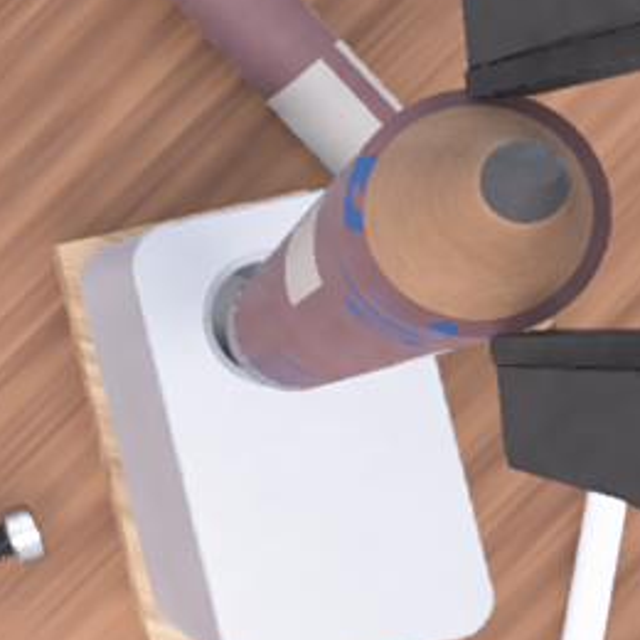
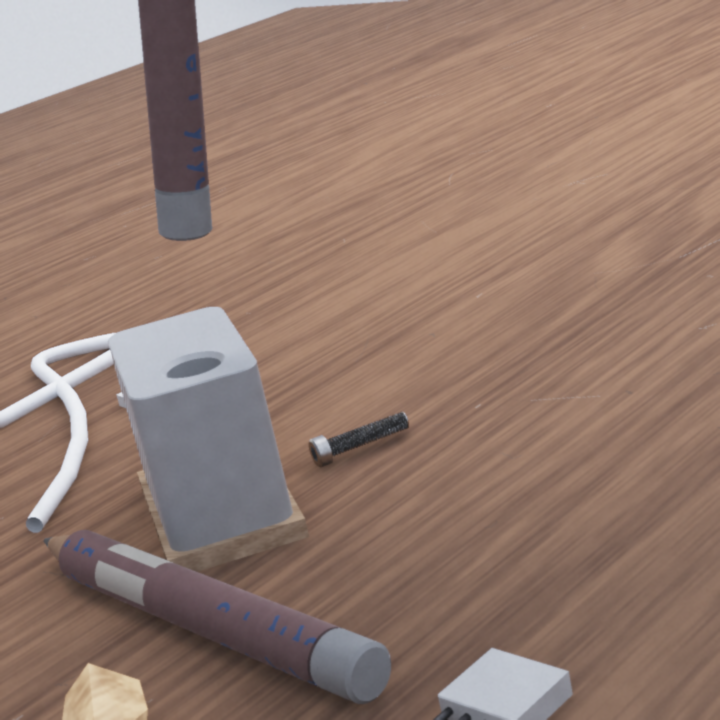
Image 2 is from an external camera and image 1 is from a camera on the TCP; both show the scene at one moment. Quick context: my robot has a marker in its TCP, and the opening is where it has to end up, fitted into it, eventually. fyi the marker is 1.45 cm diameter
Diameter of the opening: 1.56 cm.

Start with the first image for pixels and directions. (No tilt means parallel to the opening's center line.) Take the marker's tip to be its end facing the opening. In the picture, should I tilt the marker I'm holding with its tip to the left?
Yes

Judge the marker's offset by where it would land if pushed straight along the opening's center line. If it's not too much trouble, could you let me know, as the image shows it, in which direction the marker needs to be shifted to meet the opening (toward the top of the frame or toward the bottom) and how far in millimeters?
Toward the top of the frame, 2 mm

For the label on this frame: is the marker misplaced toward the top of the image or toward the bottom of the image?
Bottom

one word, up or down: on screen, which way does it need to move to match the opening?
up

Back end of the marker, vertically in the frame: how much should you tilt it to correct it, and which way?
2°, down

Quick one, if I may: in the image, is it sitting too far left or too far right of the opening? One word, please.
left

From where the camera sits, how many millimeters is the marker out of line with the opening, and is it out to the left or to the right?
7 mm, to the left

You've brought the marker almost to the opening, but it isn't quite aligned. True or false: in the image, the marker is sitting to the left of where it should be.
True
